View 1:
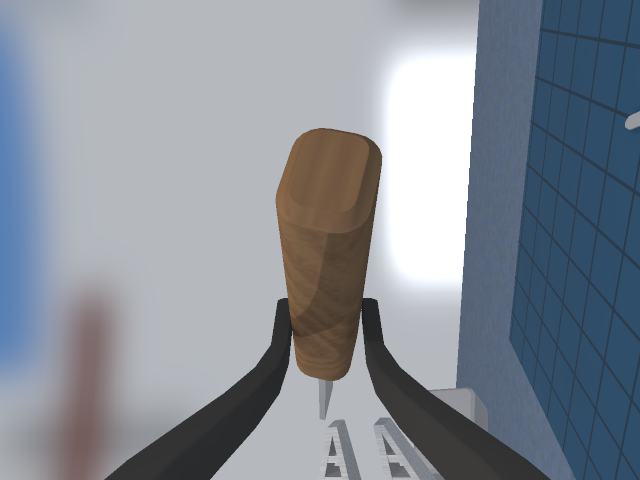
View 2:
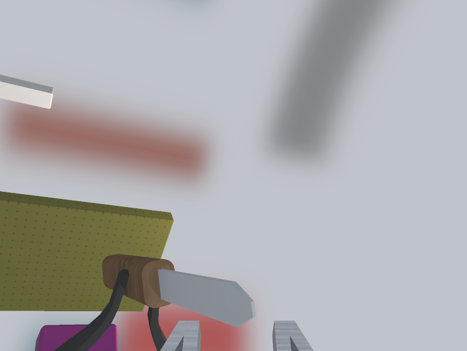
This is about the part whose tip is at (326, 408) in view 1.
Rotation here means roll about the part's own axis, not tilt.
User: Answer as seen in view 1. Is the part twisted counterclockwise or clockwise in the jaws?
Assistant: clockwise

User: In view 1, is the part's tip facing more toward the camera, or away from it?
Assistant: away

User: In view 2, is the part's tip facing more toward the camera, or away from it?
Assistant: toward
